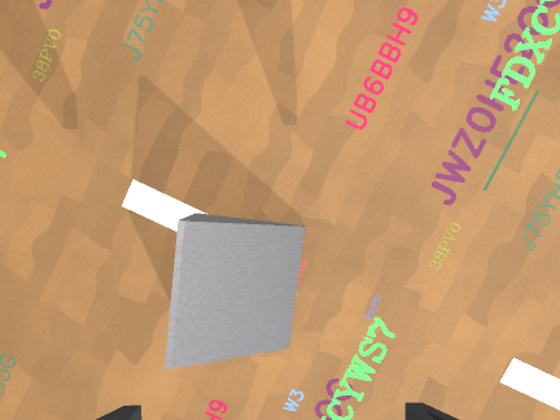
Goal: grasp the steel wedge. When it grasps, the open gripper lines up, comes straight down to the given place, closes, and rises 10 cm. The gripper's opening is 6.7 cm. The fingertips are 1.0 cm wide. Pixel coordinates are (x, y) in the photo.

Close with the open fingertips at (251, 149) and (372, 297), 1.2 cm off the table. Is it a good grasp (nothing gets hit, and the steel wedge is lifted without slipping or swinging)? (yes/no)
no
